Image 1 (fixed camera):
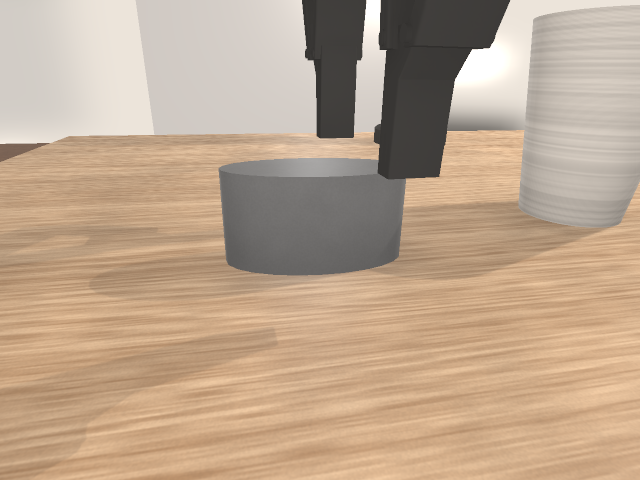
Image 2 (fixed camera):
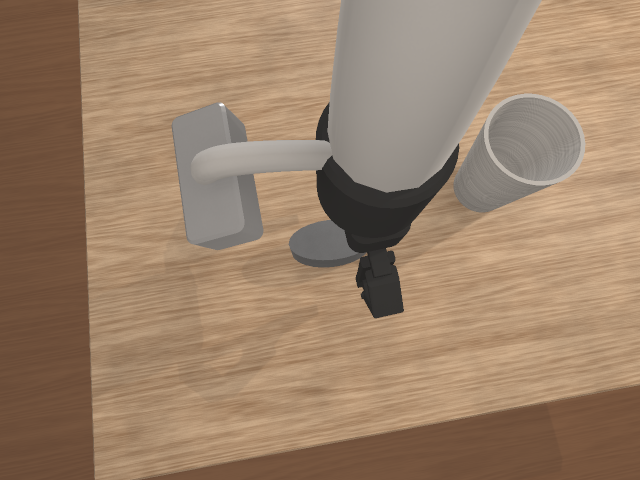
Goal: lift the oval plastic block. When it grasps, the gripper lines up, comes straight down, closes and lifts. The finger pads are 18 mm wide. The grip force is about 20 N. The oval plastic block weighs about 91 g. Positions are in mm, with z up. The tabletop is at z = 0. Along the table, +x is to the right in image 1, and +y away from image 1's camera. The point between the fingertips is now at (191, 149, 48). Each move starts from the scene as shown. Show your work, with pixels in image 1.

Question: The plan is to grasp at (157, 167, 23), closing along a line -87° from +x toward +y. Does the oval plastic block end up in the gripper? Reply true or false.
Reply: Open fingertips: (289, 176) and (286, 222)
Their height above the table: 23 mm
Way in: a finger hits the oval plastic block at (307, 175).
Answer: false

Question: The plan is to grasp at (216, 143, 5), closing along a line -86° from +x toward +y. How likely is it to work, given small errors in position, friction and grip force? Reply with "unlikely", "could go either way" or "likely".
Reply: Open fingertips: (392, 219) and (441, 292)
Their height above the table: 5 mm
Way in: clear.
The fingers overlap it by 37 mm from their tips.
They meet a corner or a slope.
That's too steep for friction to hold.
Answer: unlikely

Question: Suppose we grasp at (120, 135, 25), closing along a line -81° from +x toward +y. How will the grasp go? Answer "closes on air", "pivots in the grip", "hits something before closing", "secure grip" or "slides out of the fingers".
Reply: Open fingertips: (202, 185) and (177, 247)
Their height above the table: 25 mm
Way in: clear.
Between the pads: nothing. They close 3 mm to the side of it.
Answer: closes on air

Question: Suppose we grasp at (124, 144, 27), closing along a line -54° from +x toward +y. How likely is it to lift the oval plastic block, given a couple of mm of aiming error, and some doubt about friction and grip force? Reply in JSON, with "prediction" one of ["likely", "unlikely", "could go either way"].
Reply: Open fingertips: (180, 181) and (250, 226)
Their height above the table: 27 mm
Way in: clear.
The fingers overlap it by 15 mm from their tips.
They only catch its edge, so the first finger pushes it aside.
Answer: {"prediction": "unlikely"}
